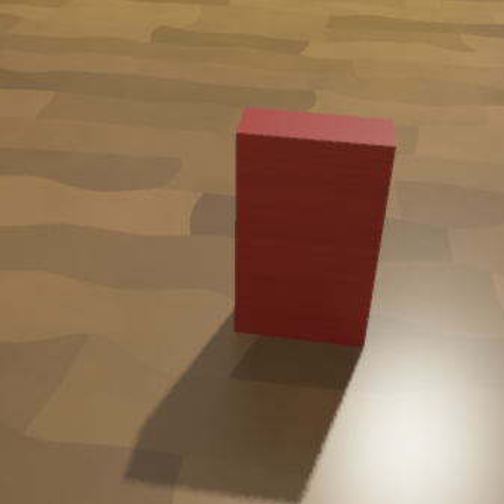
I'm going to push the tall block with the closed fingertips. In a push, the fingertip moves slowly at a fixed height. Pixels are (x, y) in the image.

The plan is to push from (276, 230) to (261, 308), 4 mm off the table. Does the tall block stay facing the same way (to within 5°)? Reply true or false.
false

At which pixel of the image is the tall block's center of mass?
(307, 234)

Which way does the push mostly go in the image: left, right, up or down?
down
